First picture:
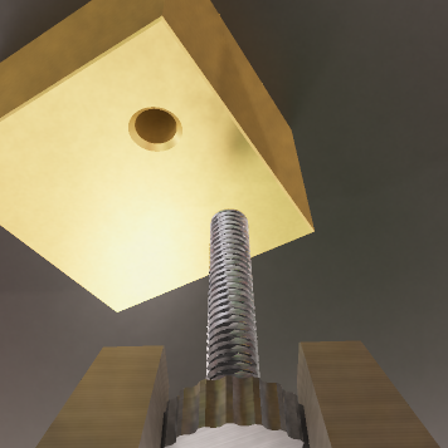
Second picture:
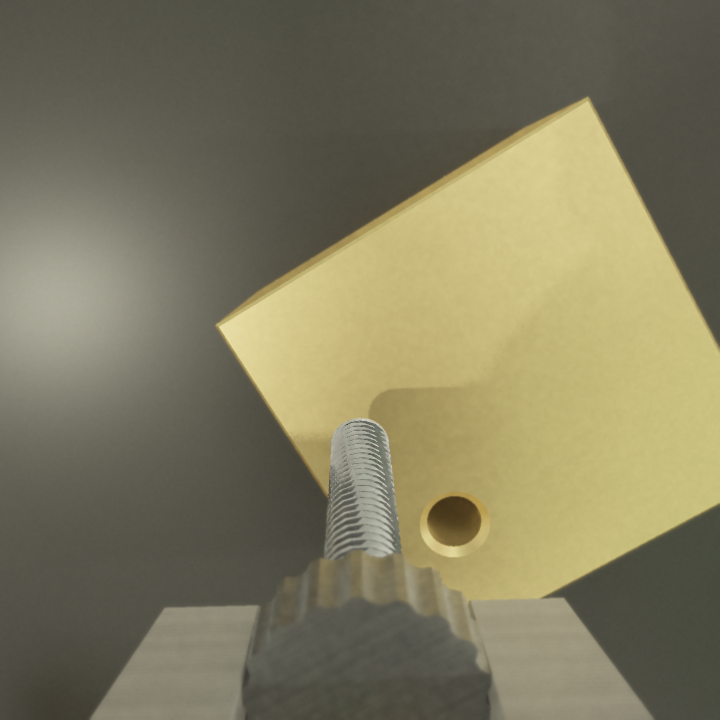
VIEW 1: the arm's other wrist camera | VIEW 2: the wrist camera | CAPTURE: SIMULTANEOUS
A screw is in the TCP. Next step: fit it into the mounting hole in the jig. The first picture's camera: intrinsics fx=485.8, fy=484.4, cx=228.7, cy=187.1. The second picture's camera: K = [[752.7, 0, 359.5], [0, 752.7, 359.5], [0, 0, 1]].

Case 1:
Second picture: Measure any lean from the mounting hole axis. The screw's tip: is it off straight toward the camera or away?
Toward, by 6°.

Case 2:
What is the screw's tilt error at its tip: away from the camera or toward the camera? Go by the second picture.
The tip is off by 6° toward the camera.

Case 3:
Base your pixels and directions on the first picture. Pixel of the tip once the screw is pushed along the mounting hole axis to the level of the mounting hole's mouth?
(227, 189)

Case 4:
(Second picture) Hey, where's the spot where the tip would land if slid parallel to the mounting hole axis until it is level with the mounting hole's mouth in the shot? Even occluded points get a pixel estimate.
(360, 421)

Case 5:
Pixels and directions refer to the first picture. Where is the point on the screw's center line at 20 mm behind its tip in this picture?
(231, 327)

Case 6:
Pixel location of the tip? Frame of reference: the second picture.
(360, 443)

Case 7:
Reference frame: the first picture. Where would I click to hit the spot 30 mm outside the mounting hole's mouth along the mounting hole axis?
(132, 296)

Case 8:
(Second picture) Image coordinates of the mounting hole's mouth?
(455, 524)

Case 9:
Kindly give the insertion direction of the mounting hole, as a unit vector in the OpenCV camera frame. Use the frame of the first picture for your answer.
[-0.03, -0.66, 0.75]

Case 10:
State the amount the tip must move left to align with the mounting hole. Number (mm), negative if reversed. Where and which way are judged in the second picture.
-8.8

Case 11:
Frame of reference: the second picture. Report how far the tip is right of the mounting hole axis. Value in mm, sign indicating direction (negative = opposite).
-8.8

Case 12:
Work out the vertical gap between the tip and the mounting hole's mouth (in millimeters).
7.7

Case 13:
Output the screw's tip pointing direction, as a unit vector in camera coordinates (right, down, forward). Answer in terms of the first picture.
[-0.02, -0.58, 0.82]

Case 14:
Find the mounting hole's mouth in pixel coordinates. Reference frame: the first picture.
(155, 130)

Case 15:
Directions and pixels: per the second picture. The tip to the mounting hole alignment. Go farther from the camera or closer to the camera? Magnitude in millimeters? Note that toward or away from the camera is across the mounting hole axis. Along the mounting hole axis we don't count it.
13.7 mm farther

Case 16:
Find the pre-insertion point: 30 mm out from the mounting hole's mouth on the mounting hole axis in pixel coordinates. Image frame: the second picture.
(499, 689)

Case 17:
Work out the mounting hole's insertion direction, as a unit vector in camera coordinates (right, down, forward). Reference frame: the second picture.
[0.01, -0.20, 0.98]

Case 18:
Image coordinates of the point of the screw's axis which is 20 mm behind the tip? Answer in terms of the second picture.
(362, 551)

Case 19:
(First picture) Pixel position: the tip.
(229, 222)
